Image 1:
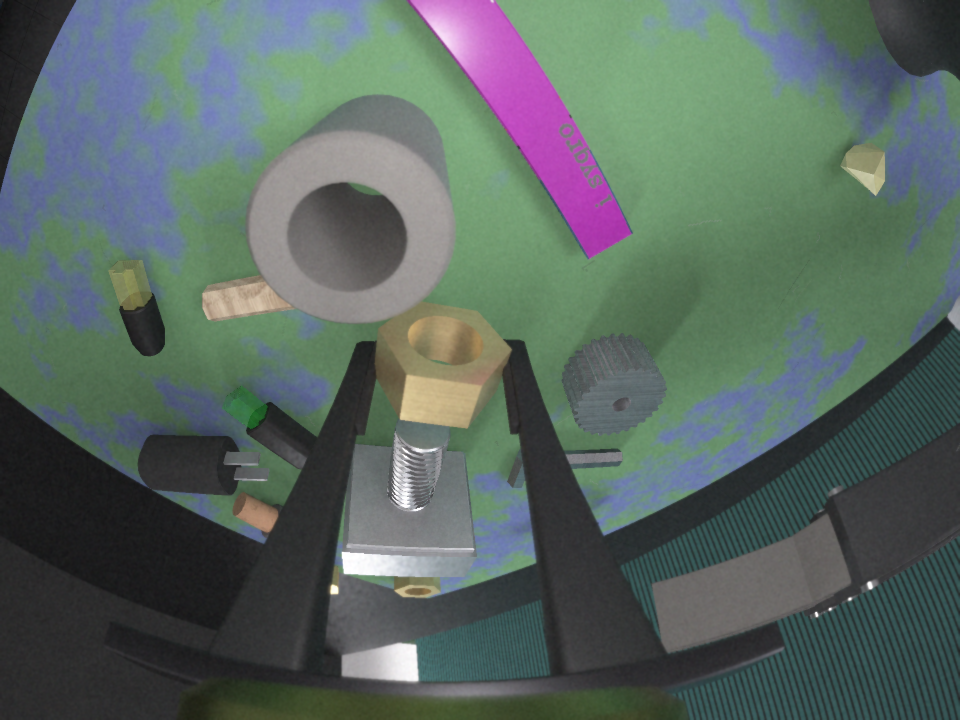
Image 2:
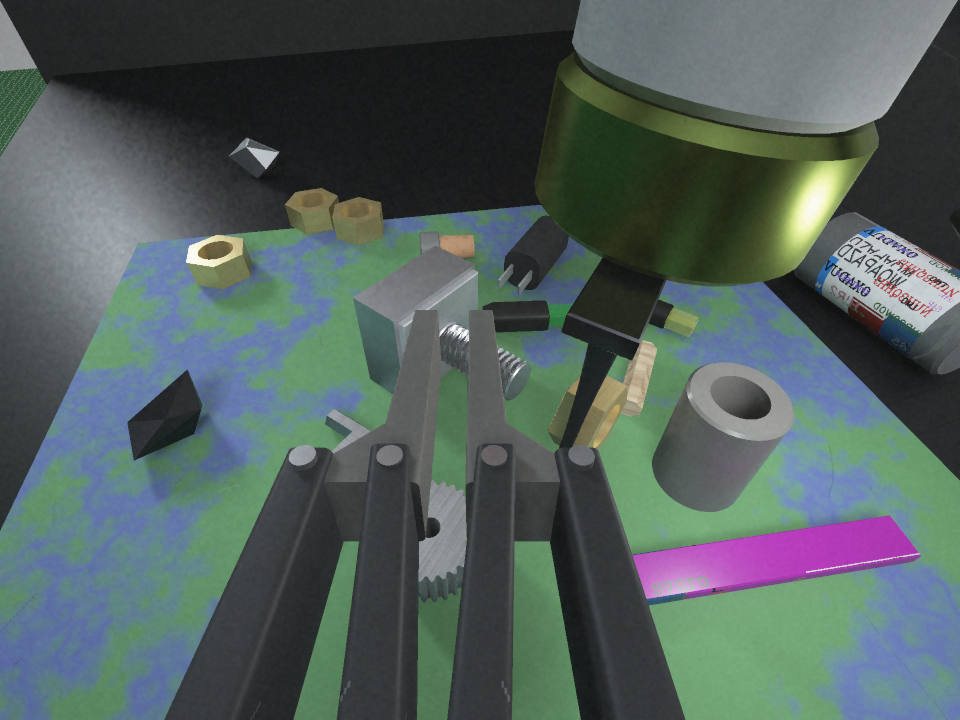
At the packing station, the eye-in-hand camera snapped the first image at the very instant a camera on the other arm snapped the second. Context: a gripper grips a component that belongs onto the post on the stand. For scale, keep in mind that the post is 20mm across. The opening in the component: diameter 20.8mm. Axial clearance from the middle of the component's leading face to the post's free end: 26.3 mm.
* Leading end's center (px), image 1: (435, 383)
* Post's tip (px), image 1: (423, 428)
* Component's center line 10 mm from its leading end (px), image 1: (441, 358)
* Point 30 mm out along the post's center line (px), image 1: (437, 365)
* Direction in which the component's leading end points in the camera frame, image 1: [-0.23, 0.74, 0.63]
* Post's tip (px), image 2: (519, 382)
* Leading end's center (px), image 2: (570, 405)
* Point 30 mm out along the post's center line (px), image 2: (576, 415)
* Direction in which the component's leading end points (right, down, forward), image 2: [-0.78, -0.45, 0.43]
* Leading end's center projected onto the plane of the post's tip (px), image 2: (520, 376)
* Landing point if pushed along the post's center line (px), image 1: (423, 437)
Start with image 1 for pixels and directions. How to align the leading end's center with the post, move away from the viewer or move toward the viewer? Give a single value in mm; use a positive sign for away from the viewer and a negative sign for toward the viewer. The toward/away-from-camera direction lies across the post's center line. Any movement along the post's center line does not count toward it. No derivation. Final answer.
4.0
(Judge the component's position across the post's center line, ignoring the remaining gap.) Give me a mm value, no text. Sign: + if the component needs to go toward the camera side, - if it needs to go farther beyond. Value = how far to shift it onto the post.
-4.0
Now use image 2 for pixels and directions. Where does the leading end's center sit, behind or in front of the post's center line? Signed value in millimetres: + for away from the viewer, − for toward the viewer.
-3.1
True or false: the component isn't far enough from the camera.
True
